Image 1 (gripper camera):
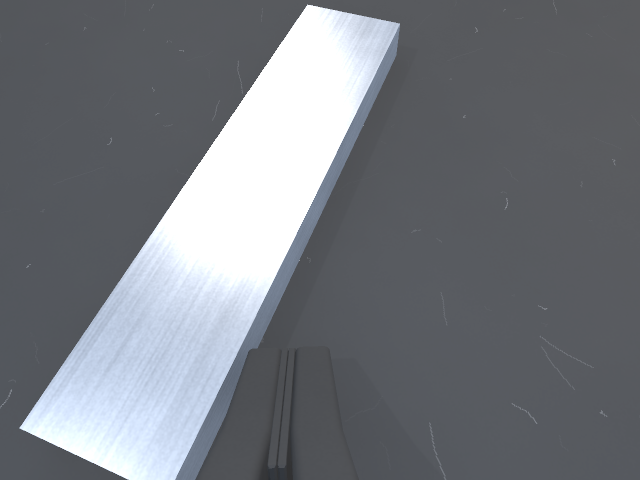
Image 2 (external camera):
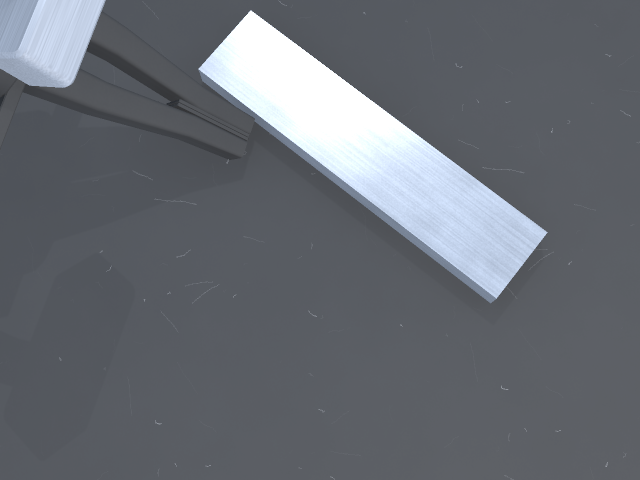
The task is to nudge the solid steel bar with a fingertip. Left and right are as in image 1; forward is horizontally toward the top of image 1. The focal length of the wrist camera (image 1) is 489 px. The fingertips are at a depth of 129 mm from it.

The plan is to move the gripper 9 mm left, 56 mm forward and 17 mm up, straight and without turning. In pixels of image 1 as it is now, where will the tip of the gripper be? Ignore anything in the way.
(262, 167)

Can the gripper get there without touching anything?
No.
